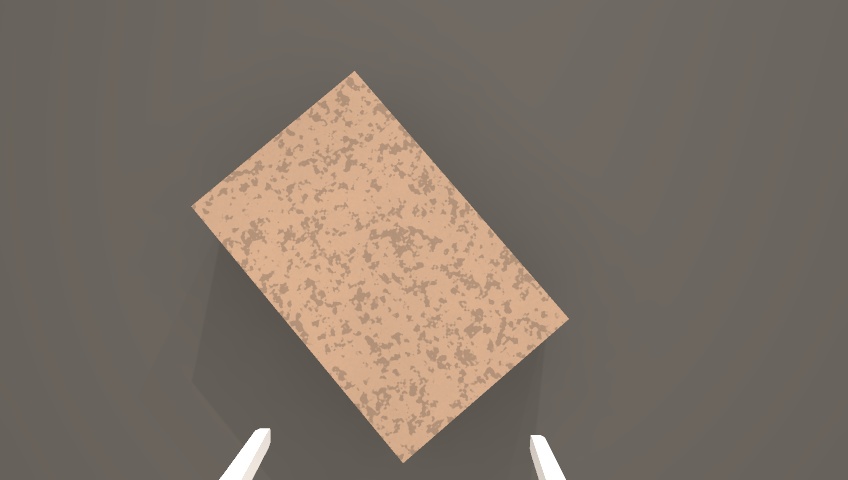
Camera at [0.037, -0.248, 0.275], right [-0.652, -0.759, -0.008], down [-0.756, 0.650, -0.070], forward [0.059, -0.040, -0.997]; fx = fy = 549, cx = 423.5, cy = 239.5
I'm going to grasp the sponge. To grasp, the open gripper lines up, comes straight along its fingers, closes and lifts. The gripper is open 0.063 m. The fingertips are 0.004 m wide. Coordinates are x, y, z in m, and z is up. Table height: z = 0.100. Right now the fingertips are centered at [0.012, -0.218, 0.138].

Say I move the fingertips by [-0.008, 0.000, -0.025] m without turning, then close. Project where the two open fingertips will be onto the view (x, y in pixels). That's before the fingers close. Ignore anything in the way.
[312, 431] and [531, 436]

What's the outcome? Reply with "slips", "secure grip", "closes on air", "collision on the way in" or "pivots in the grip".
slips
